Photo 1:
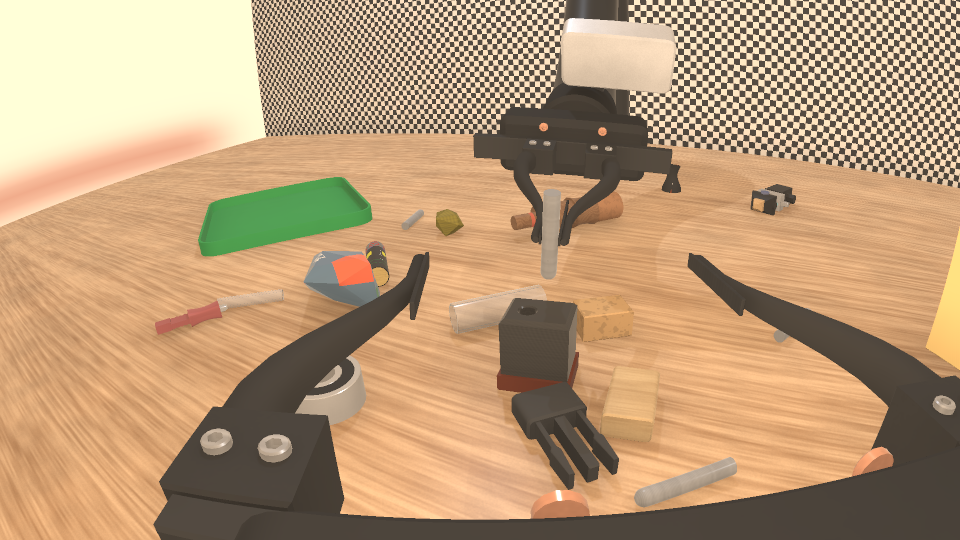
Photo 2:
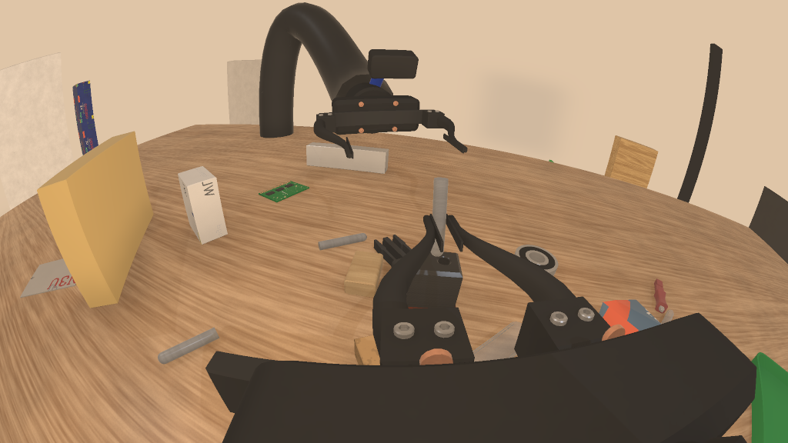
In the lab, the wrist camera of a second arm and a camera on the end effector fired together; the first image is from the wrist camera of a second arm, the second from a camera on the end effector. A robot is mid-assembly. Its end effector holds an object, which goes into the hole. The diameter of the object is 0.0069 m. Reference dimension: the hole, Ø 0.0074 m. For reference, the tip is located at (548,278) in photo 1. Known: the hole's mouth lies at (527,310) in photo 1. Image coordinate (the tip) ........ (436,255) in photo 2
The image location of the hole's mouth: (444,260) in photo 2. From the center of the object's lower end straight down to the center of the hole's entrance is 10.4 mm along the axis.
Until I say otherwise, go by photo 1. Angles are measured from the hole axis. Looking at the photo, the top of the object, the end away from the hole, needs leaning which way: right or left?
left
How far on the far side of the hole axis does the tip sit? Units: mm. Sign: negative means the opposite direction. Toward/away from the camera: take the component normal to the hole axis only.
10
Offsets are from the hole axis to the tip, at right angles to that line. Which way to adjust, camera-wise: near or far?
Near.
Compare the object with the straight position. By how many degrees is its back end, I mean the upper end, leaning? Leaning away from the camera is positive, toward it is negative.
-10.0°
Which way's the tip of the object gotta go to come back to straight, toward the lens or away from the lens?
Toward
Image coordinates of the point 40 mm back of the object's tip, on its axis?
(552,193)
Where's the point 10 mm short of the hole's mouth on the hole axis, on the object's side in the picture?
(527,288)
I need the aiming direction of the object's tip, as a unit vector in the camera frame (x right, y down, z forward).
[0.03, 0.83, 0.55]
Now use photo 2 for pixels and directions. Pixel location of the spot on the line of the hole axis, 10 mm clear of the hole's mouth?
(447,245)
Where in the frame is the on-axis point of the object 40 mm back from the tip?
(441,179)
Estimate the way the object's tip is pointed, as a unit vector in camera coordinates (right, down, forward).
[0.00, 0.94, 0.34]
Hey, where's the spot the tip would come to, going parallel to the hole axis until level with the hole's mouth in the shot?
(433,271)
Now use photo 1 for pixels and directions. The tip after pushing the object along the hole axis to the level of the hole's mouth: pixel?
(548,299)
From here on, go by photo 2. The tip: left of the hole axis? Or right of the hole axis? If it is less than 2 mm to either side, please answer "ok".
left
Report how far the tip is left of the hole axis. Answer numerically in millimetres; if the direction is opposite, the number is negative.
4
